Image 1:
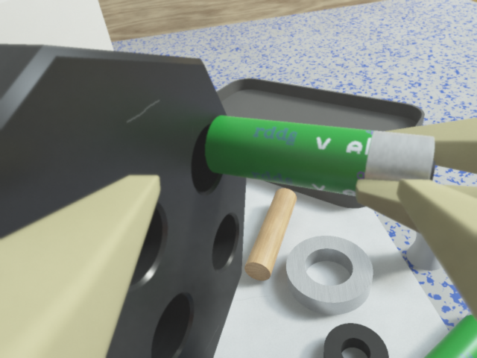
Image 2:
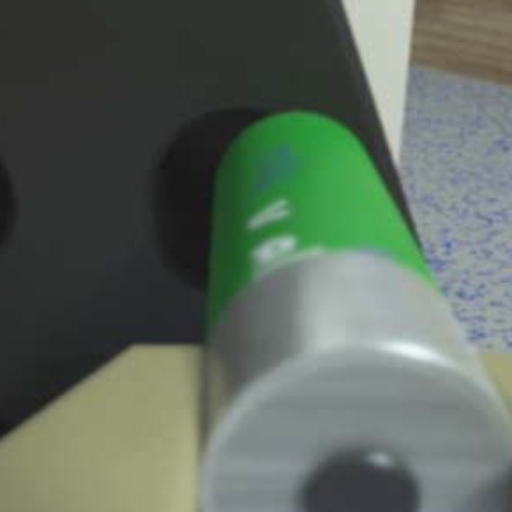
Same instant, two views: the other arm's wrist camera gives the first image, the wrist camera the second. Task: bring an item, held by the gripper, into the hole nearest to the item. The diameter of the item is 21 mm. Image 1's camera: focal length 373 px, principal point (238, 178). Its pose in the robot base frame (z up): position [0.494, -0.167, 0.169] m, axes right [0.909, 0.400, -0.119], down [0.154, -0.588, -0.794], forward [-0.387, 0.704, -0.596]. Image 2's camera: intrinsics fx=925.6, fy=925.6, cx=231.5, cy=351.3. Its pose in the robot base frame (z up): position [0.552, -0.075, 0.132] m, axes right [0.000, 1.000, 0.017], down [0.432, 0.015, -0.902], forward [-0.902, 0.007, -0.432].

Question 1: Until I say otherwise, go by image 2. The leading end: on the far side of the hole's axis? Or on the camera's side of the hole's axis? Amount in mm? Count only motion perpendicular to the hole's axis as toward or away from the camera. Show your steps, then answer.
Image 2: leading end at (294, 192), hole at (239, 207)
Image 1: leading end at (218, 144), hole at (210, 159)
Let g be the gap along the axis, d the offset away from image 2's camera, and s the offset to the right in image 2
s ≈ 7.4 mm
In image 2 it looks -1.8 mm out along the axis: 0.29 g + 0.95 d - 0.1 s = -1.8
In image 1 it looks 2.1 mm out along the axis: 0.89 g + 0.33 d + 0.32 s = 2.1
Solving: g = 0.1 mm, d = -1.2 mm
Answer: 1.2 mm to the camera's side
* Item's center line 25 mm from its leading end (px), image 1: (283, 152)
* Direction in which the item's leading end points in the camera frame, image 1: [-0.91, -0.15, 0.39]
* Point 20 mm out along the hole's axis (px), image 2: (240, 258)
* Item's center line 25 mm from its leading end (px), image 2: (308, 256)
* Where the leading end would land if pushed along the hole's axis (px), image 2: (294, 191)
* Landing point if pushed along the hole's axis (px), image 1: (218, 144)
